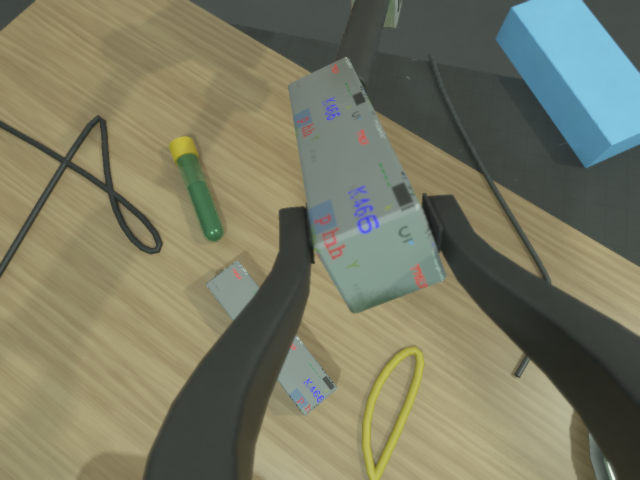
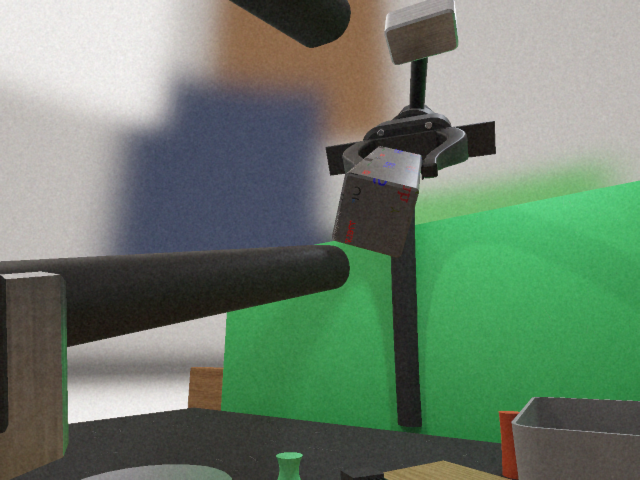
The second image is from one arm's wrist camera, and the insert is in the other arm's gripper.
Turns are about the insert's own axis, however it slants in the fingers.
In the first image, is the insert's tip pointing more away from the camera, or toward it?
Away
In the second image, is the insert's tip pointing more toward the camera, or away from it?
Toward
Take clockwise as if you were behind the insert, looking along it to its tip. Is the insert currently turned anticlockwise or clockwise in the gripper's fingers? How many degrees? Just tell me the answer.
Anticlockwise, 21°
